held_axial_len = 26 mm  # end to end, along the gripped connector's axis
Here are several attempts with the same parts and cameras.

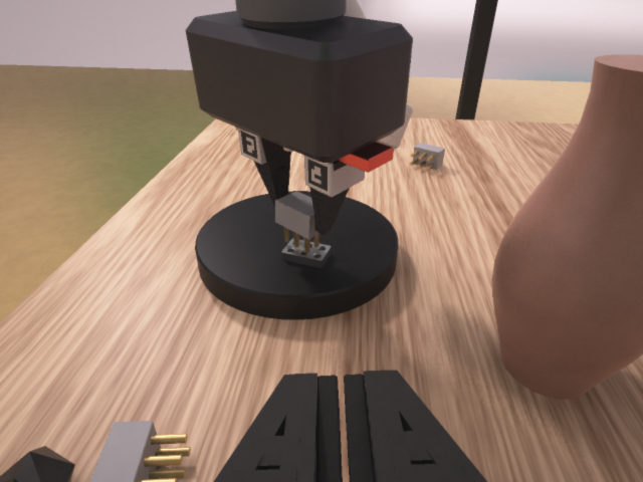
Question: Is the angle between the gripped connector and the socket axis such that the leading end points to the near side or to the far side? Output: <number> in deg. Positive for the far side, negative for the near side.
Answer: 1

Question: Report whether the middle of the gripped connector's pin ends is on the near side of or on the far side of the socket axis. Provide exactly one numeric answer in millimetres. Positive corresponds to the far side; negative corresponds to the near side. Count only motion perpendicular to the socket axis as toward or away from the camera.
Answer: 3

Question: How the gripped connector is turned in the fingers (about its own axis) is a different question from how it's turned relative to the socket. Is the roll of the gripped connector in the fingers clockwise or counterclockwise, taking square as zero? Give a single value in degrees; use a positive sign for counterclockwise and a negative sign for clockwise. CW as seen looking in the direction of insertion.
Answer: 4

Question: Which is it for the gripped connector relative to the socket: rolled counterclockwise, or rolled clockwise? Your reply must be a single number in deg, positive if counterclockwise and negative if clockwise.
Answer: -20
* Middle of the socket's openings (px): (306, 249)

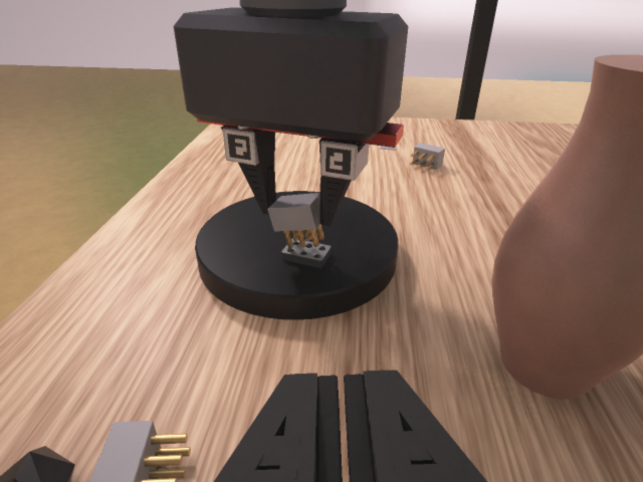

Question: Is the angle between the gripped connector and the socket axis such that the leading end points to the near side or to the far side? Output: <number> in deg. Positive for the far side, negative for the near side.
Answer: -6

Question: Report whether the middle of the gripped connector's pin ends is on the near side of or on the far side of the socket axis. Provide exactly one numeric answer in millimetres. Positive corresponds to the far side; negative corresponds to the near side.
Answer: 0

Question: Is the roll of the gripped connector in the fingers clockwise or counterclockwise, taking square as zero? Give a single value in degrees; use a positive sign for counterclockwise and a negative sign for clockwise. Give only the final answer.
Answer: 0

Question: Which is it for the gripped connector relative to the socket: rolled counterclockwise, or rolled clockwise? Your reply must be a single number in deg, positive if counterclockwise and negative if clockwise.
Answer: 0
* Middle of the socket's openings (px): (306, 249)

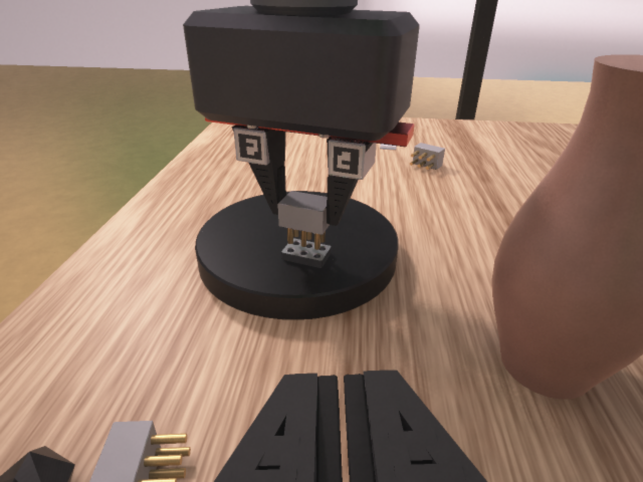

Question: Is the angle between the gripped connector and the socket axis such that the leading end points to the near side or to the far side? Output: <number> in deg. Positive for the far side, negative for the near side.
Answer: 0

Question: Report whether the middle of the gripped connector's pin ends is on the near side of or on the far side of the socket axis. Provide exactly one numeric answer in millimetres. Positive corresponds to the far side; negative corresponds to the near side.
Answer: 0

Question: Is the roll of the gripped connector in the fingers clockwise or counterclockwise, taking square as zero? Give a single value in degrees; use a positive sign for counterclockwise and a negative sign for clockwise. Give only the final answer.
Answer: 0

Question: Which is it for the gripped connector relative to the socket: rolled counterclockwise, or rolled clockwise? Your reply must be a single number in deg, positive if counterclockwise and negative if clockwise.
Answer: 0
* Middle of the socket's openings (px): (306, 249)

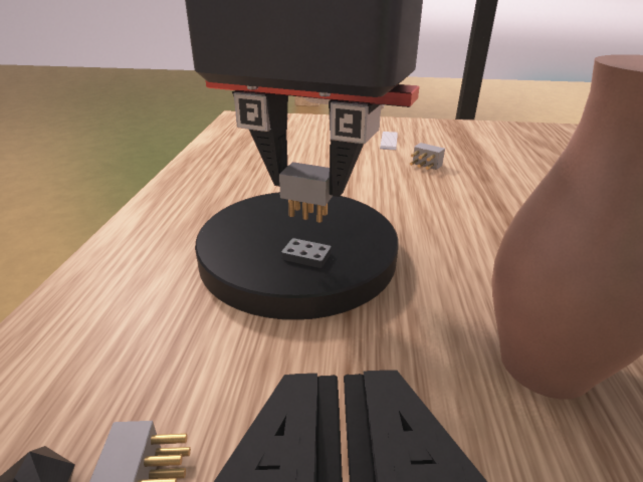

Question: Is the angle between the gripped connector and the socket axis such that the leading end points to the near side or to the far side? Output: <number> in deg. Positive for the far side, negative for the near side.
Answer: 1

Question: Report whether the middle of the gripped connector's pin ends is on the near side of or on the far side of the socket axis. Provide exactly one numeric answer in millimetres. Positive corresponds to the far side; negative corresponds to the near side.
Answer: 3

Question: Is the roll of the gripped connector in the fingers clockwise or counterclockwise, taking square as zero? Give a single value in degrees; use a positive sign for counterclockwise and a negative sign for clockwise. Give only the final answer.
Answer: 3

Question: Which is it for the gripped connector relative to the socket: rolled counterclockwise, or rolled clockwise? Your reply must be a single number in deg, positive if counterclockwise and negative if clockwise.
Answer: 1
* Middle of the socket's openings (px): (306, 249)

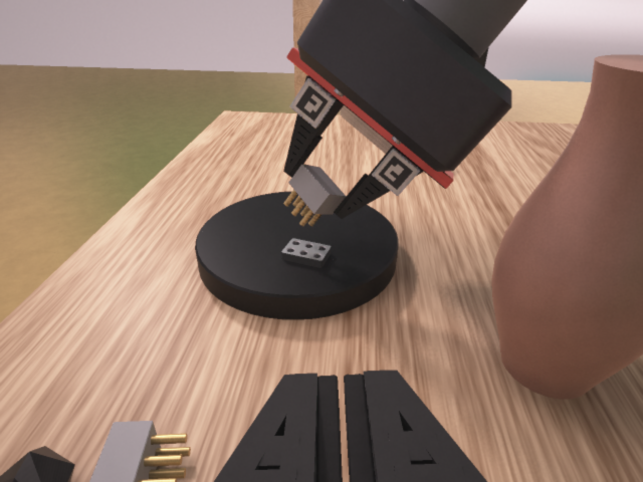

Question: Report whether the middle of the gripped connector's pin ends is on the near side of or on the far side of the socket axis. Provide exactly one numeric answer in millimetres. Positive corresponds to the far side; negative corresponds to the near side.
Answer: 11

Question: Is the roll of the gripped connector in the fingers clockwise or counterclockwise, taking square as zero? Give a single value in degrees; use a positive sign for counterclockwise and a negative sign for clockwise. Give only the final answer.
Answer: -25

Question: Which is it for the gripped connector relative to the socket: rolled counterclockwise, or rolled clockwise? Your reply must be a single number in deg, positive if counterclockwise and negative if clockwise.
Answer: -25
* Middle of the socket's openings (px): (306, 249)
